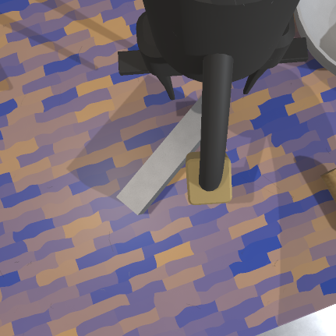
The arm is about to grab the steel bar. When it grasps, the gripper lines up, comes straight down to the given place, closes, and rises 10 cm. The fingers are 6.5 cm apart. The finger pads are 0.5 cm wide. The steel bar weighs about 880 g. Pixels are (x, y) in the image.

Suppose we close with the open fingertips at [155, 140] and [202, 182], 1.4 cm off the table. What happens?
It's held firmly, and lifts cleanly.
